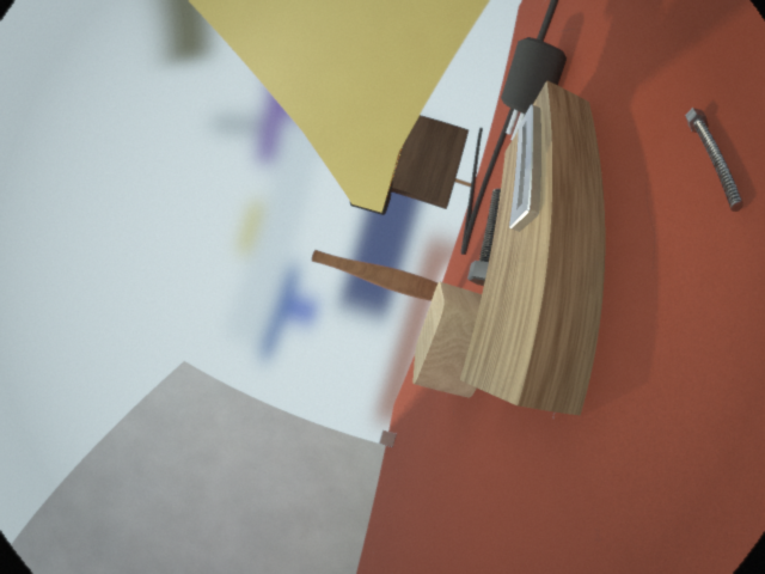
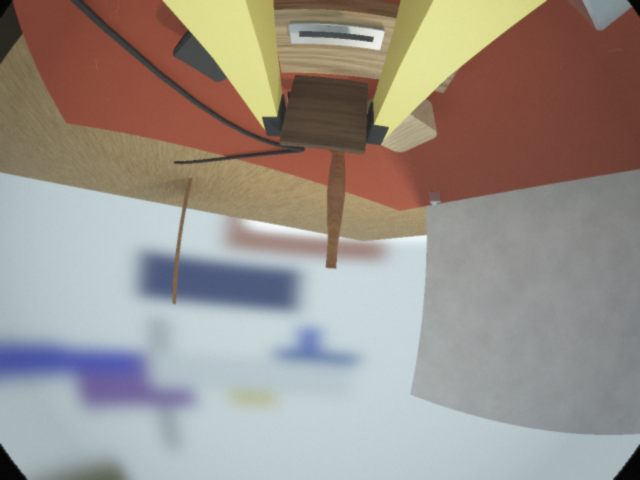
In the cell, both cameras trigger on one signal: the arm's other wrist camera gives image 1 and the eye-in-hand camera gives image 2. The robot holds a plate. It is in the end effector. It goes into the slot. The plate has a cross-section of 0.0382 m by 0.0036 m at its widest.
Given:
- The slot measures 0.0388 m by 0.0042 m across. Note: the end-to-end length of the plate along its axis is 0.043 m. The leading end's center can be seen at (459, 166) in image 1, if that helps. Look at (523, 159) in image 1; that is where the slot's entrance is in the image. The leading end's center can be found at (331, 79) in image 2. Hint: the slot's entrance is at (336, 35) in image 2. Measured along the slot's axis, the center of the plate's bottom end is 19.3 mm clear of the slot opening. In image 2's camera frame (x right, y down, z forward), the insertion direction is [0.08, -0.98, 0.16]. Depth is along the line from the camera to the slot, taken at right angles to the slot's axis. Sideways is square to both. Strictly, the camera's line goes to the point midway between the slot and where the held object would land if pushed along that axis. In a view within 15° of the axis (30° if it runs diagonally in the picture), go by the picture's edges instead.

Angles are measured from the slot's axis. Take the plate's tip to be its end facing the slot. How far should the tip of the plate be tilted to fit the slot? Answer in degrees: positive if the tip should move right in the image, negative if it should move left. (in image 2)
-2°

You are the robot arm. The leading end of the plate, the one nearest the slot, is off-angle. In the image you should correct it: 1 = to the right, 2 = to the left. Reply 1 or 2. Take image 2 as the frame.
2

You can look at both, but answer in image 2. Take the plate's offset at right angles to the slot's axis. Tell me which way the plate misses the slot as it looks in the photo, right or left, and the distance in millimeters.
Left, 0.8 millimeters

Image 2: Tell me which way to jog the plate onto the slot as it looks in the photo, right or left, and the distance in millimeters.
Right, 0.8 millimeters

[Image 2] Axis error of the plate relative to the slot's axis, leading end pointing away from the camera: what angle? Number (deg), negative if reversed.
-1

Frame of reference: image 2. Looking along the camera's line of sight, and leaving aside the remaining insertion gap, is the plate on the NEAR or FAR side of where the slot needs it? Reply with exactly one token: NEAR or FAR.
FAR

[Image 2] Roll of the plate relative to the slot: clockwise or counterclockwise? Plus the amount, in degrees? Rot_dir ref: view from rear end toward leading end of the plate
clockwise, 1°
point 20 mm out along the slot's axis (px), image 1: (468, 140)
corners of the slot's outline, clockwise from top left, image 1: (526, 119), (522, 203), (516, 209), (522, 126)
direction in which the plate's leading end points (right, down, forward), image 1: [0.94, 0.32, -0.09]
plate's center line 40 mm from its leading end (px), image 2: (322, 142)
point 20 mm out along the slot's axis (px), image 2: (334, 57)
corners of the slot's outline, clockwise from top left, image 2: (298, 31), (374, 36), (373, 42), (299, 37)
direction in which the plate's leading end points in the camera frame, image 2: [0.12, -0.98, 0.15]
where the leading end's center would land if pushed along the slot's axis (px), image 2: (333, 58)
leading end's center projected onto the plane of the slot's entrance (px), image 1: (505, 182)
